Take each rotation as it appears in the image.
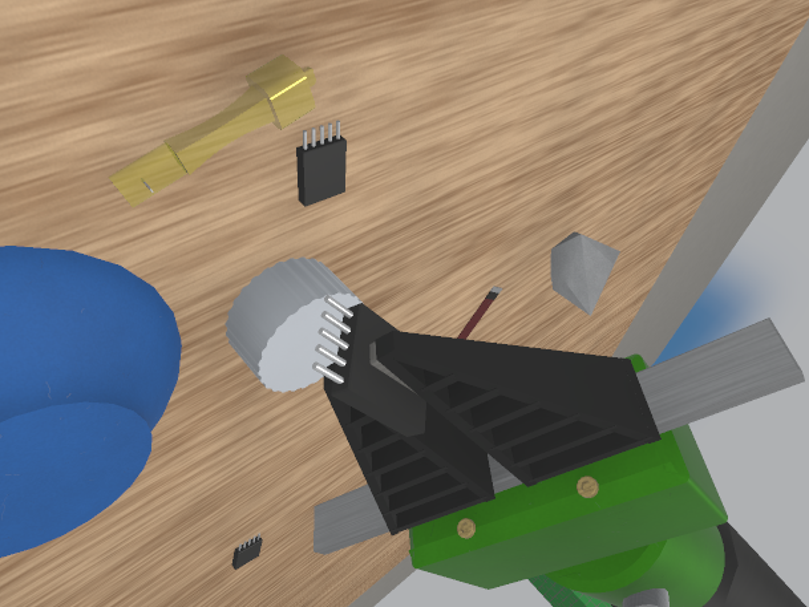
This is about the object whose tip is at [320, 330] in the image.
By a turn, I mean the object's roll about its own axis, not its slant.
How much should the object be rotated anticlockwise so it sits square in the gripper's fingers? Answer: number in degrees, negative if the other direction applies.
11

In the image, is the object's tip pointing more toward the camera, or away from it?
toward

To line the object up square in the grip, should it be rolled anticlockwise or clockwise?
anticlockwise
